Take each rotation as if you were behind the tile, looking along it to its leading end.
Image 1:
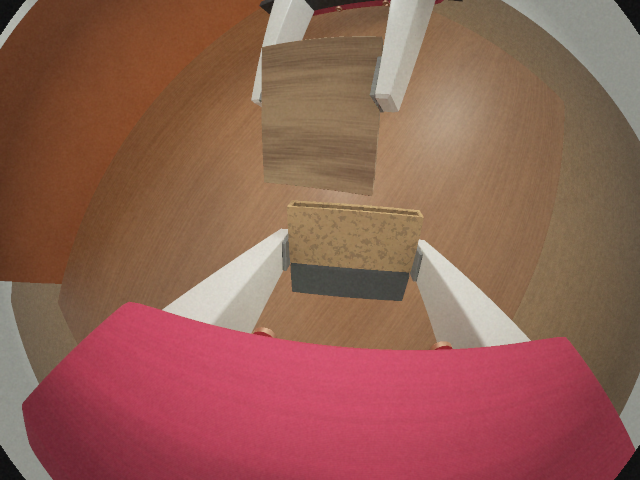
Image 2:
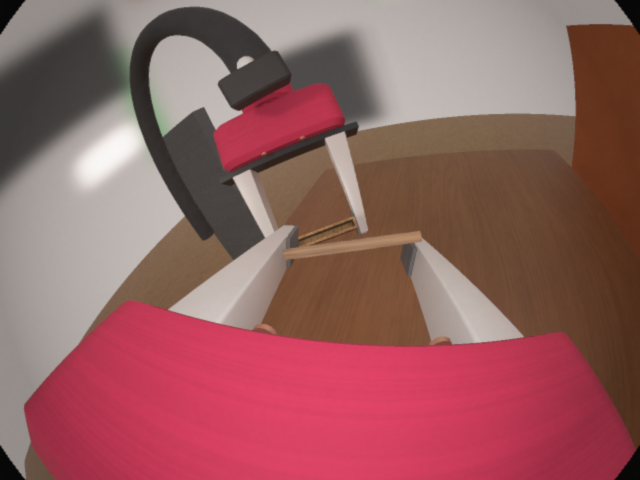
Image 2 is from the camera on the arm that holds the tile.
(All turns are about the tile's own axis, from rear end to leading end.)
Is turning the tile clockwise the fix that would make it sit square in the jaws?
yes
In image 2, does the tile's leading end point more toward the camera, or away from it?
away
